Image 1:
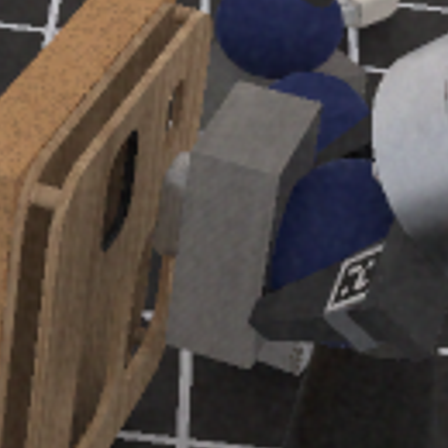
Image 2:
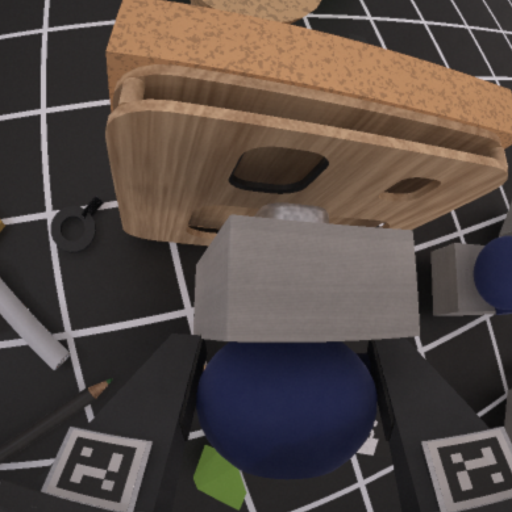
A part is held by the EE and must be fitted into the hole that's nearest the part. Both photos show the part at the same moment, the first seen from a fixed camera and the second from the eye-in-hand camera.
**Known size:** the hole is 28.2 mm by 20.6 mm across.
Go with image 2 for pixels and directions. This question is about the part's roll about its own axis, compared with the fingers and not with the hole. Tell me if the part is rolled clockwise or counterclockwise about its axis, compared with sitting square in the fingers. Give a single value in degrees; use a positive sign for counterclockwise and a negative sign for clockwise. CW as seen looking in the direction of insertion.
-18

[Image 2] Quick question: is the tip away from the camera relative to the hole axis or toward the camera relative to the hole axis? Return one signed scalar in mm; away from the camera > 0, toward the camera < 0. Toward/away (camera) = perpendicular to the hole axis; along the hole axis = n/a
1

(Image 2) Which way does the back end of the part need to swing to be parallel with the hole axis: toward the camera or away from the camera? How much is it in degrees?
0°

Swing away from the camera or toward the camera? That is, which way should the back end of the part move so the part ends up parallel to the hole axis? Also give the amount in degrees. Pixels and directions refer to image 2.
0°

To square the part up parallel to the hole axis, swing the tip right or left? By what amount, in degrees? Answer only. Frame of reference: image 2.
0°
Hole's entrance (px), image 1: (119, 190)
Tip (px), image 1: (167, 200)
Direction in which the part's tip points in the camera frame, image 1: [-0.94, -0.22, 0.27]
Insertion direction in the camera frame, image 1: [-0.94, -0.22, 0.27]
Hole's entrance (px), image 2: (276, 173)
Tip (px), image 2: (285, 218)
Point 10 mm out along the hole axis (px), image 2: (275, 209)
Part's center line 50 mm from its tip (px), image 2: (285, 417)
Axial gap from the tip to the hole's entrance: 12 mm
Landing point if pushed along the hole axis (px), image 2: (285, 175)
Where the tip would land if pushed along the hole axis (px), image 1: (123, 188)

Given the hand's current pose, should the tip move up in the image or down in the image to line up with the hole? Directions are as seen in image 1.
Down

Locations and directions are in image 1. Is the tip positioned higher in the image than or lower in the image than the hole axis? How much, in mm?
Higher, 1 mm
